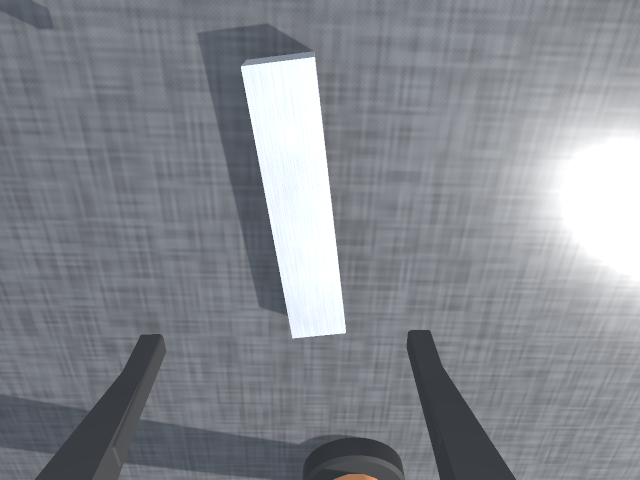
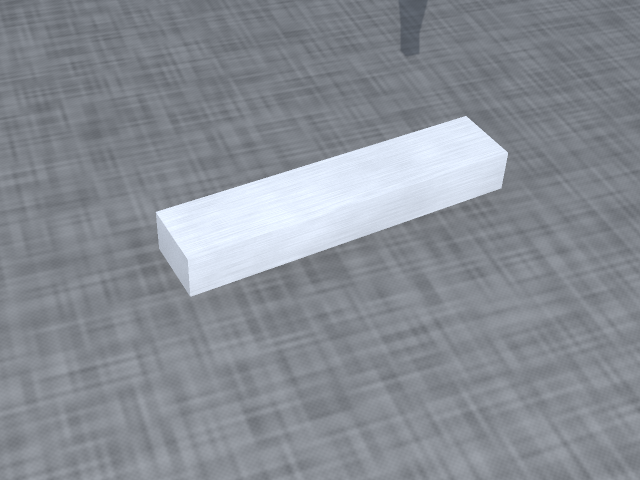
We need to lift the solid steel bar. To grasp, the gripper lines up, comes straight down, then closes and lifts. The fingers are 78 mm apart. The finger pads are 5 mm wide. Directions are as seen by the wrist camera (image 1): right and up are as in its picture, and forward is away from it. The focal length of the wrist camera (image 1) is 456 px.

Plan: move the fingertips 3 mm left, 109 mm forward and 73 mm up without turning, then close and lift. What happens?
It swings in the fingers, since they grip too far from its center of mass.

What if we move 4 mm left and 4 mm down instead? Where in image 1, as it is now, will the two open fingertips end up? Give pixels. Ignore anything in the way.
[152, 356] and [394, 352]

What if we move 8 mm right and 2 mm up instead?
[188, 336] and [430, 332]

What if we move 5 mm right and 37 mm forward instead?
[208, 322] and [400, 319]

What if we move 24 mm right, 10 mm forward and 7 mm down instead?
[245, 355] and [471, 352]

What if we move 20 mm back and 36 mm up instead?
[140, 229] and [420, 225]

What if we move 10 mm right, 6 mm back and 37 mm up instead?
[191, 229] and [443, 225]
